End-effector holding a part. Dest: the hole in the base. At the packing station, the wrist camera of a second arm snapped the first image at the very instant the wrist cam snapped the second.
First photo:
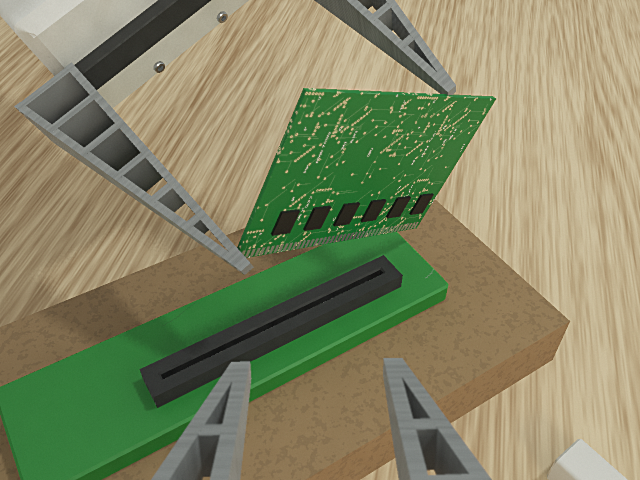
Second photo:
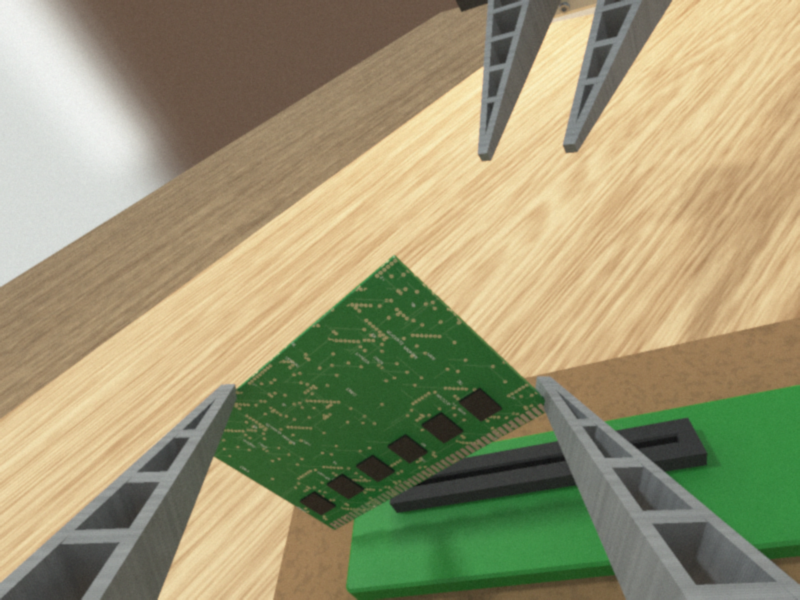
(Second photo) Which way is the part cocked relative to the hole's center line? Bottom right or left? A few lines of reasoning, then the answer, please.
Bottom at (430, 475)
50 mm back along its center line: (312, 387)
If it were straight, that would be at (366, 375)
The difference has a component of 61.2 px left
At about 3.7 px/mm, that's 61.2 / 3.7 = 16.5 mm
Its upper end leans asin(16.5 / 50) = 19° that way, so its bottom points right
Answer: Right
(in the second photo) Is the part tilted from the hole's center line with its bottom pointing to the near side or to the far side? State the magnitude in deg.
13 deg to the near side
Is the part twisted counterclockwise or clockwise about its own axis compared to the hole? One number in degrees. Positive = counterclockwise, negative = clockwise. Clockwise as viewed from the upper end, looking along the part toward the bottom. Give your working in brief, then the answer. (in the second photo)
Across its bottom, its midline runs from (339, 525) to (545, 410)
Matched to the hole, that would run from (340, 519) to (547, 417)
So it's rolled about 3° counterclockwise
Answer: 3
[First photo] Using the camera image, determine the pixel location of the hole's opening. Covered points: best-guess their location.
(280, 319)
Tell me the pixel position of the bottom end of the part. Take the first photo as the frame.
(336, 241)
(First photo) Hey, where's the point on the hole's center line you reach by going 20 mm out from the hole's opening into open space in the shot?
(277, 283)
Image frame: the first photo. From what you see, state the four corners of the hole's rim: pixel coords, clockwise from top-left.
(165, 371), (376, 270), (380, 273), (167, 375)
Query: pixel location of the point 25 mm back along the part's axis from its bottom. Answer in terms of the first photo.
(363, 189)
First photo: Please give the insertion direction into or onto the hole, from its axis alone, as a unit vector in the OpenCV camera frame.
[-0.02, 0.70, 0.72]
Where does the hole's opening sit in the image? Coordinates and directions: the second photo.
(530, 463)
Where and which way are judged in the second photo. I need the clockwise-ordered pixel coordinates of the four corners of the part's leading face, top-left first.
(340, 523), (545, 408), (546, 412), (339, 528)
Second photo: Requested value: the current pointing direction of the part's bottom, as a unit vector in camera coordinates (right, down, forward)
[0.69, 0.63, 0.35]
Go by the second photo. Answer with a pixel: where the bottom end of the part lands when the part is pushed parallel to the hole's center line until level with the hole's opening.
(447, 501)
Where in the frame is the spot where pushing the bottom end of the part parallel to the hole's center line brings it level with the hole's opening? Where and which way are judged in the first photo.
(335, 272)
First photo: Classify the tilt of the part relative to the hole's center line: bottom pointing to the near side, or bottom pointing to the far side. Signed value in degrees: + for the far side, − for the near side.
-7
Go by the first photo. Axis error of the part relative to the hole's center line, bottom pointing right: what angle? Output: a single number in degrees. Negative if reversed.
-22
